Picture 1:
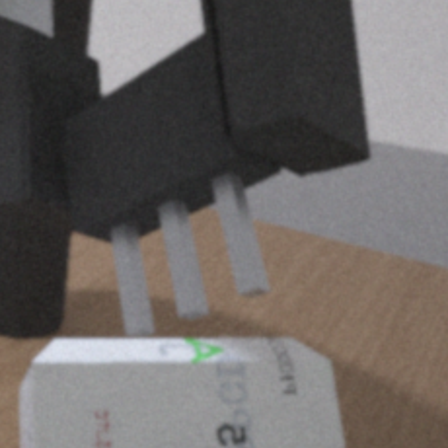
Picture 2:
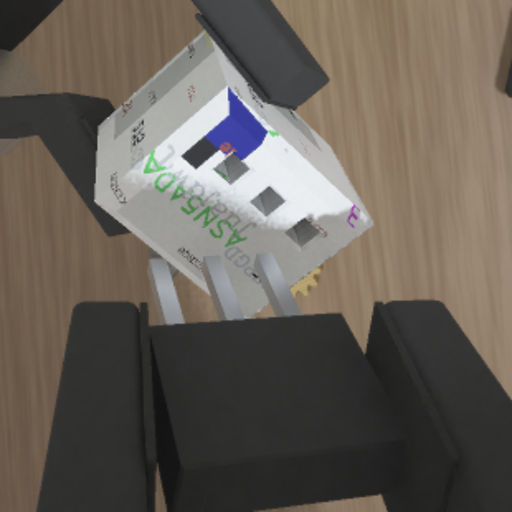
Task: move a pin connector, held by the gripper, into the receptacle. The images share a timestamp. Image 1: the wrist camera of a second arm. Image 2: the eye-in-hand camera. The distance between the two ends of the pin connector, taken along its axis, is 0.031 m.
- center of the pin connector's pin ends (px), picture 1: (194, 315)
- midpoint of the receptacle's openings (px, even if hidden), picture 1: (96, 356)
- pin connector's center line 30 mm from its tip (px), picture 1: (149, 94)
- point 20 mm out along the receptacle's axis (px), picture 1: (86, 187)
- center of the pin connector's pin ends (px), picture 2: (210, 262)
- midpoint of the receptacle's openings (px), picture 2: (268, 203)
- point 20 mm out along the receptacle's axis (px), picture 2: (304, 306)
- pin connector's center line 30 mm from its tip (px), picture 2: (290, 477)
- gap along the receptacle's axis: 4.3 mm
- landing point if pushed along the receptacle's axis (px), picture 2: (206, 242)
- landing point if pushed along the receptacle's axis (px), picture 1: (198, 354)
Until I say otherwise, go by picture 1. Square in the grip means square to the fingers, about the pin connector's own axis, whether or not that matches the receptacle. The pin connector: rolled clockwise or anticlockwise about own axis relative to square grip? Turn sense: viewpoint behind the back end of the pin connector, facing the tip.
clockwise
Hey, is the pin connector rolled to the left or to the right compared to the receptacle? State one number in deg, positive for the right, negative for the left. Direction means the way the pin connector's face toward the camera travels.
+39
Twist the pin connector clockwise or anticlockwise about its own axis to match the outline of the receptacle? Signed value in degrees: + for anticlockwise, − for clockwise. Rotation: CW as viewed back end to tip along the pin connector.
-39
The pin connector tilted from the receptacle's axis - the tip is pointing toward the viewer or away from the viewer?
toward
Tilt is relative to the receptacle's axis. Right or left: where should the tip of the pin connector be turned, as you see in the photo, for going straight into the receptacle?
left
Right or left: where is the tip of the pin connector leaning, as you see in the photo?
right
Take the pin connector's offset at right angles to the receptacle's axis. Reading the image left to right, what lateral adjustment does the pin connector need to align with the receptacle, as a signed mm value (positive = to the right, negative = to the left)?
-11.1 mm
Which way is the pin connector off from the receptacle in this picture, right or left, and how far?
Right, 11.1 mm
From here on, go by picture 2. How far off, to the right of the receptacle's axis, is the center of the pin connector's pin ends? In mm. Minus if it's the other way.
-10.3
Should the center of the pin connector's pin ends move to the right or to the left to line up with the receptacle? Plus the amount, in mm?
right, 10.3 mm
